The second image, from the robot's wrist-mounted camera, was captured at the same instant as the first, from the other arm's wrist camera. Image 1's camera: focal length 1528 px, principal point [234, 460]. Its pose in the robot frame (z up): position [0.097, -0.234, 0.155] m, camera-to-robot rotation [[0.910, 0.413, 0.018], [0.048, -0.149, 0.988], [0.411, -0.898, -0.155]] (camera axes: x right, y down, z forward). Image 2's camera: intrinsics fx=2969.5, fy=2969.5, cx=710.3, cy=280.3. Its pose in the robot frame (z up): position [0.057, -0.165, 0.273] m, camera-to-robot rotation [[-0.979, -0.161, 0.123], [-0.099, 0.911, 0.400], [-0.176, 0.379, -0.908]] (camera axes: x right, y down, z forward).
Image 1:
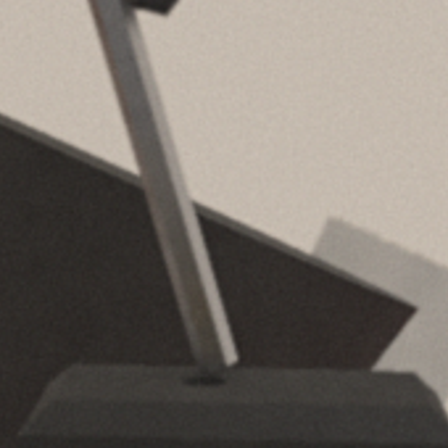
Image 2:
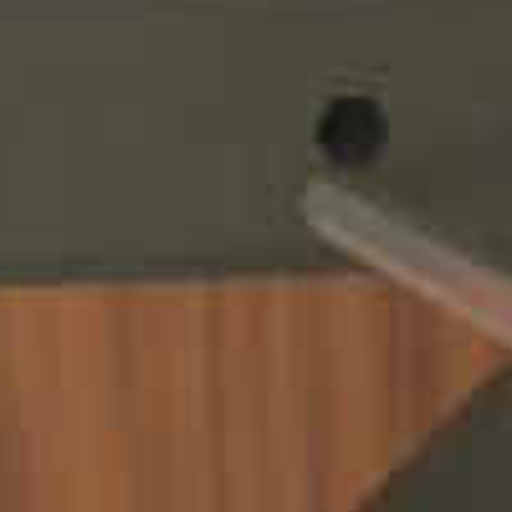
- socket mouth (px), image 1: [203, 381]
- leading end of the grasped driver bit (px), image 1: [218, 367]
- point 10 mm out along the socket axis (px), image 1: [205, 257]
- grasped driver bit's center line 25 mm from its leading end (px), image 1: [129, 67]
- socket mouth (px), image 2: [352, 131]
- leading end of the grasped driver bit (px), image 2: [330, 201]
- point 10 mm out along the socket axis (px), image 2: [378, 187]
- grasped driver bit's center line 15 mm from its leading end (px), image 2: [462, 275]
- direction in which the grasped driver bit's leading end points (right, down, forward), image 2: [-0.50, -0.25, 0.83]
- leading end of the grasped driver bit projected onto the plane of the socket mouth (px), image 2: [329, 198]
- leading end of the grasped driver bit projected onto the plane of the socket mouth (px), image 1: [218, 373]
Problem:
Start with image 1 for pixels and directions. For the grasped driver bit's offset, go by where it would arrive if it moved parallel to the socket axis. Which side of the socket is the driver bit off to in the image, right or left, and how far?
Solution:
Right, 1 mm
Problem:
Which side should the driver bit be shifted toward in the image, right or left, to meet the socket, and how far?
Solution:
Left, 1 mm
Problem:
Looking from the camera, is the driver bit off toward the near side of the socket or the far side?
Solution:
Far side
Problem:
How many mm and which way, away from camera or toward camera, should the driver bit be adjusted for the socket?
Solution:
3 mm toward the camera.
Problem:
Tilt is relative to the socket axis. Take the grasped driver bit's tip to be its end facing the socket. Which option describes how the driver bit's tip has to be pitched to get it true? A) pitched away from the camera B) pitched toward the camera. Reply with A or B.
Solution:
B
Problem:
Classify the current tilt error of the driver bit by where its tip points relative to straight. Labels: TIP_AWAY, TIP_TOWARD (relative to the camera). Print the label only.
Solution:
TIP_AWAY
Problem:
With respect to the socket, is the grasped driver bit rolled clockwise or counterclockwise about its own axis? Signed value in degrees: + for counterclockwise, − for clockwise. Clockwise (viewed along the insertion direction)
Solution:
0
